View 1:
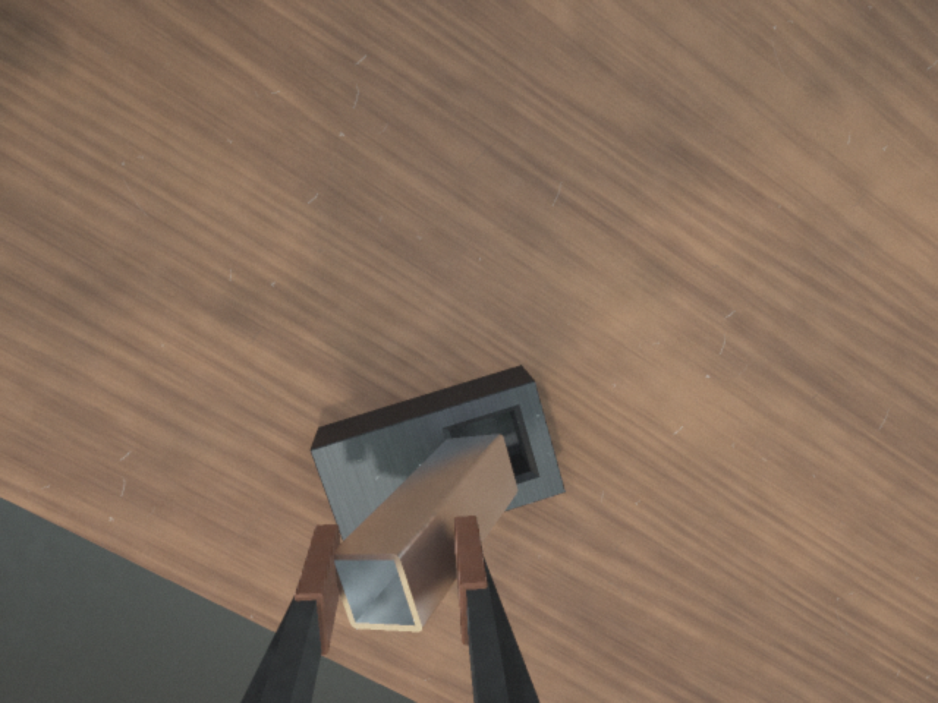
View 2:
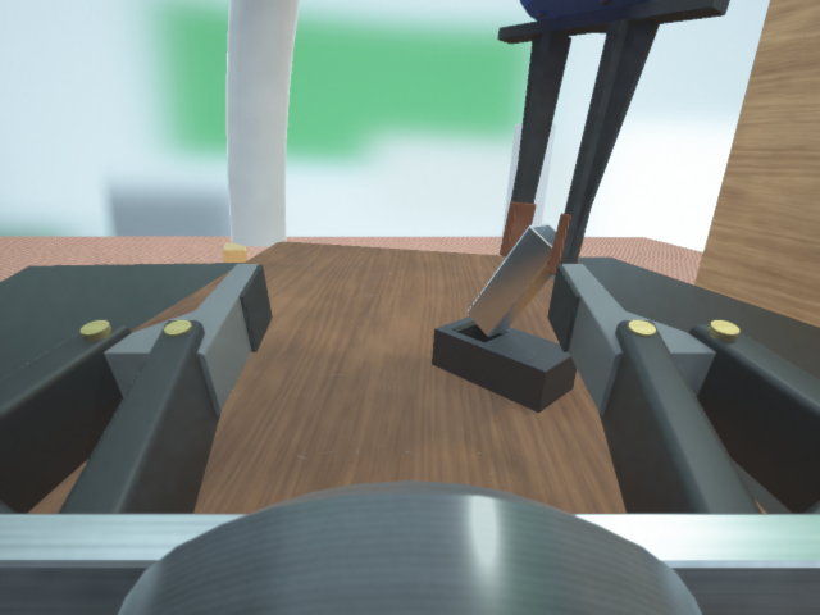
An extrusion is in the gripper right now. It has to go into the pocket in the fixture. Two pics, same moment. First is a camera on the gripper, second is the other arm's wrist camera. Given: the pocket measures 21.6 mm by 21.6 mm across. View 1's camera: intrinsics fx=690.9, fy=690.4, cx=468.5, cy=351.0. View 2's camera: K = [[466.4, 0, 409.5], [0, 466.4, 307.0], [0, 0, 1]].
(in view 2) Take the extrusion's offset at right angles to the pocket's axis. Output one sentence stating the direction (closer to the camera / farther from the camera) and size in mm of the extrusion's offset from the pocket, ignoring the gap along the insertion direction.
The extrusion is 2.4 mm closer to the camera.
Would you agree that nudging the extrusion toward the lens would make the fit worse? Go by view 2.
Yes
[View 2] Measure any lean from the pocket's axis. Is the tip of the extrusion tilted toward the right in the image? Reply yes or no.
no
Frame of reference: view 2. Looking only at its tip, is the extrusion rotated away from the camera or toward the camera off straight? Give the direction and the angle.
Away from the camera, 18°
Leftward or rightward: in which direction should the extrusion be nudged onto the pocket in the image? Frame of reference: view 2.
Leftward
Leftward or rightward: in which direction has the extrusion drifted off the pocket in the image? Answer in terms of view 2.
Rightward
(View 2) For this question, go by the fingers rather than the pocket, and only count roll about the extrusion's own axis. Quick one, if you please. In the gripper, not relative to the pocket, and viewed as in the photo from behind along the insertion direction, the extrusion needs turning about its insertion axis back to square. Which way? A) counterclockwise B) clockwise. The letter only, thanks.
B
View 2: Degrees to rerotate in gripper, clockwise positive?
+15°
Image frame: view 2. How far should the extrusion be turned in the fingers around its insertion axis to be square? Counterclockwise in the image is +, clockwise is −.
-15°
